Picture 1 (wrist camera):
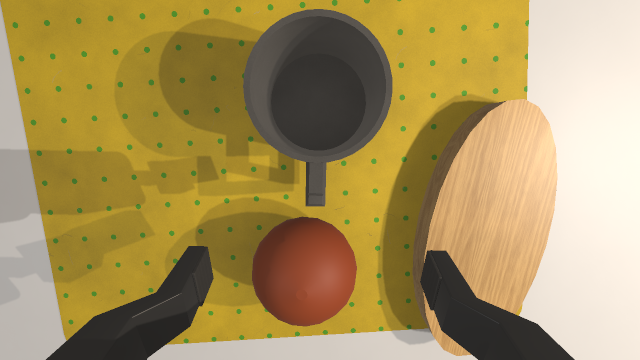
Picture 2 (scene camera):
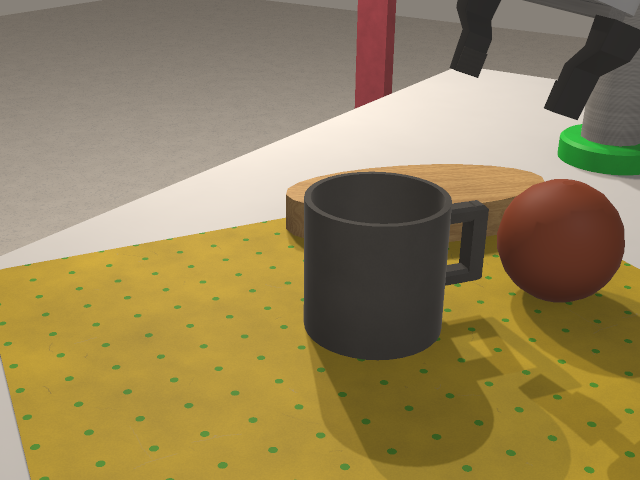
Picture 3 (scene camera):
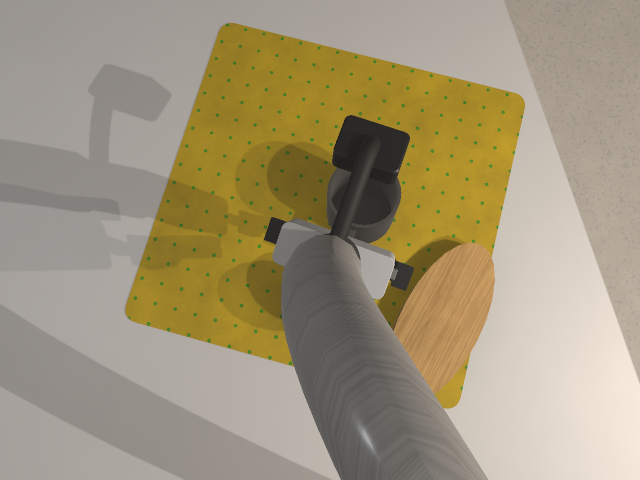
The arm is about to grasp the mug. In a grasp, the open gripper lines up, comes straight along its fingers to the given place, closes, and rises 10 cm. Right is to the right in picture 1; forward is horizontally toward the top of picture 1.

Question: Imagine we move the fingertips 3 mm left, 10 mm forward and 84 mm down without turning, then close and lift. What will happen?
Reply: It's held firmly, and lifts cleanly.

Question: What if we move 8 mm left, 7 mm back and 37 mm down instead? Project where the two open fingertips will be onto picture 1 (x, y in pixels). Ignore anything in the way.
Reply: (220, 247) and (385, 249)

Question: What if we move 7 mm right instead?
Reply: (228, 262) and (440, 266)

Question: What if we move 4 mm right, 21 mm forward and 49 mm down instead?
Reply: (246, 191) and (402, 194)

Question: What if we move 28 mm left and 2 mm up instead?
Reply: (139, 264) and (354, 268)

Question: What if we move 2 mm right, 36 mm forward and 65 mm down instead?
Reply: (248, 161) and (393, 163)

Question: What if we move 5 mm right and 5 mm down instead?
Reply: (227, 258) and (431, 261)

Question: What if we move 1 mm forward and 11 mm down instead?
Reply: (219, 251) and (414, 254)

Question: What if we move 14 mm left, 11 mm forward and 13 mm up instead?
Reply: (158, 248) and (397, 252)
